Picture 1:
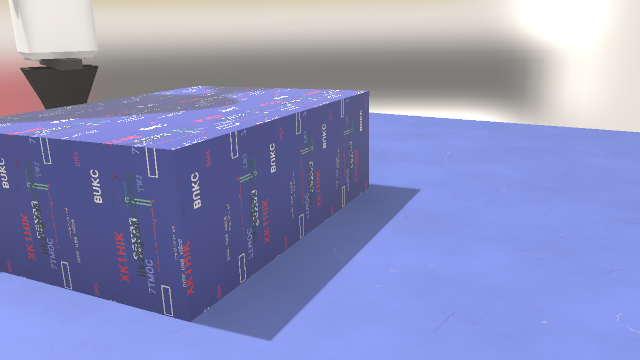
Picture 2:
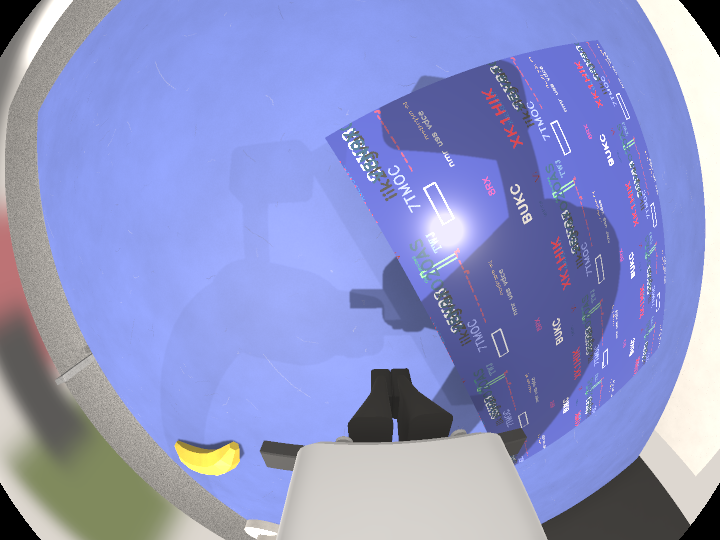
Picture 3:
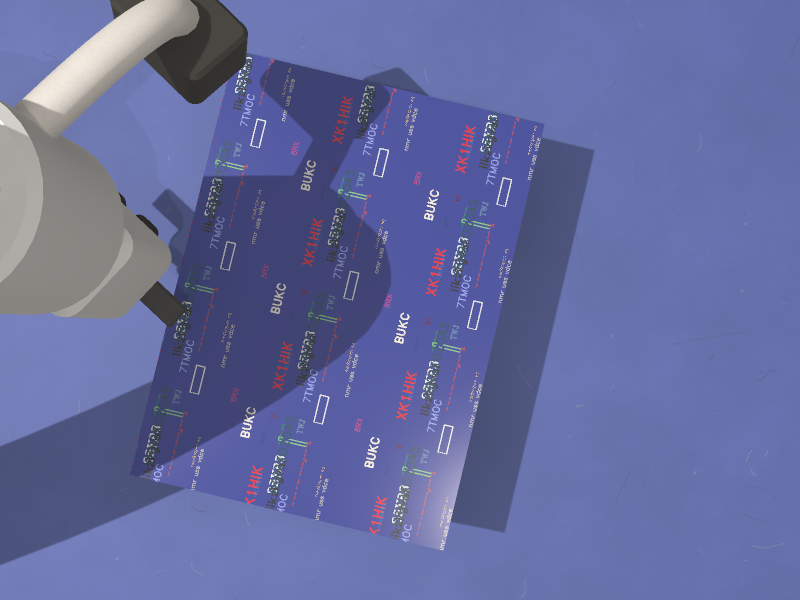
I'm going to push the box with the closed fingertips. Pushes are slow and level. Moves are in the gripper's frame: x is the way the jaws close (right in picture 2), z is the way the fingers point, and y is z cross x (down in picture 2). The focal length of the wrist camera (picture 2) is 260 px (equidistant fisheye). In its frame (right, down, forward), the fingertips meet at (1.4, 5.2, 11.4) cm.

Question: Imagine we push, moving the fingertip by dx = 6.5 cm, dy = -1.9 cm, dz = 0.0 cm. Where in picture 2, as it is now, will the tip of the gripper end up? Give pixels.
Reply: (520, 336)

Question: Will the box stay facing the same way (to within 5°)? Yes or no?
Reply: No

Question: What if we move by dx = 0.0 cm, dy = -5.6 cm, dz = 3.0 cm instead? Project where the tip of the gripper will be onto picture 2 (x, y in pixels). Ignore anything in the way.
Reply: (386, 250)

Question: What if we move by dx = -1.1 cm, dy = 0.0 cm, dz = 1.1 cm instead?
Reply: (366, 367)

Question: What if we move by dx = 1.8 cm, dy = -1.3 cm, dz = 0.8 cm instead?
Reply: (425, 347)

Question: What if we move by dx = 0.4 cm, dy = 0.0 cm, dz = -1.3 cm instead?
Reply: (400, 399)

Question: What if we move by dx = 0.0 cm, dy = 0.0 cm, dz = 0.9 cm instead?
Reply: (388, 369)

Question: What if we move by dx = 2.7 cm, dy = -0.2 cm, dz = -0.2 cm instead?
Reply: (447, 376)
